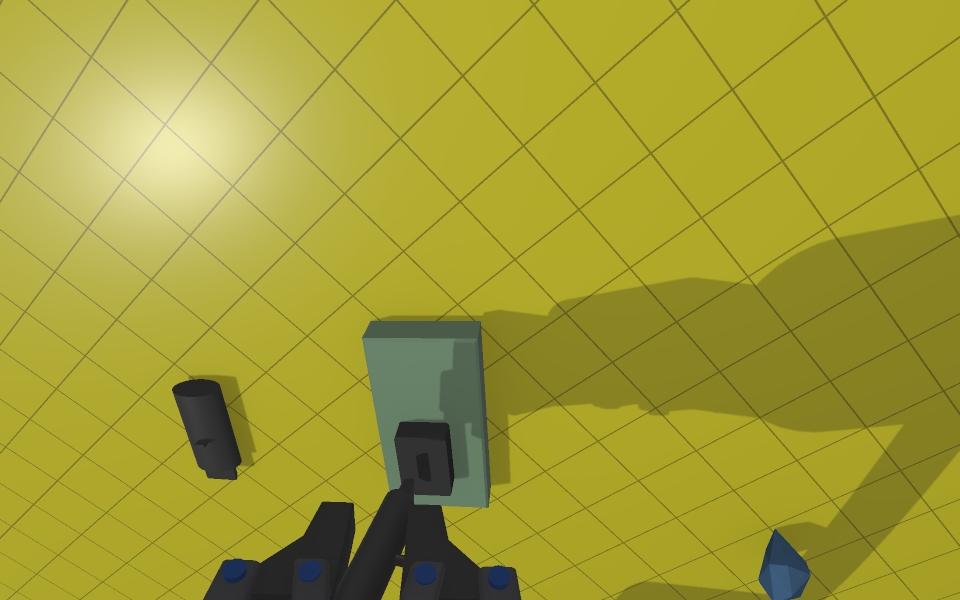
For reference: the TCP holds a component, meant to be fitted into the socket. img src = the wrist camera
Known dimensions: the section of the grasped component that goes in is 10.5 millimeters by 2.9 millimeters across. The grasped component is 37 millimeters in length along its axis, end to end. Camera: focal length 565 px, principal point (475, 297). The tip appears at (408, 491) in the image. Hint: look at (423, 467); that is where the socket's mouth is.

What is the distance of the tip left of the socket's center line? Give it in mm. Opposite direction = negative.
2.2
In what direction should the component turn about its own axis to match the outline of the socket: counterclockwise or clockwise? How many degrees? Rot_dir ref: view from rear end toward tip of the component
counterclockwise, 7°
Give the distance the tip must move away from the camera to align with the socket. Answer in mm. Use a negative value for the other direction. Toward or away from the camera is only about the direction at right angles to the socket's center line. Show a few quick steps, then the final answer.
Tip at (408, 491), socket at (423, 467)
Gap along the axis ≈ 15.4 mm
Pushed straight in, it lands at (420, 449)
Its miss has a component of 17.0 px towards the camera
Scale that way ≈ 2.55 px/mm
Offset = 17.0 / 2.55 = 6.7 mm
So: 6.7
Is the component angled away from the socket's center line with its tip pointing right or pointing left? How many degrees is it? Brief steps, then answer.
Tip at (408, 491)
20 mm back along its center line: (377, 556)
If it were straight, that would be at (390, 559)
The difference has a component of 13.6 px left
At about 4.39 px/mm, that's 13.6 / 4.39 = 3.1 mm
Its rear end leans asin(3.1 / 20) = 9° that way, so its tip points right
So: right, 9°
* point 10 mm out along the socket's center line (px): (416, 494)
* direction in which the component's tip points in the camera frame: [0.26, -0.45, 0.86]
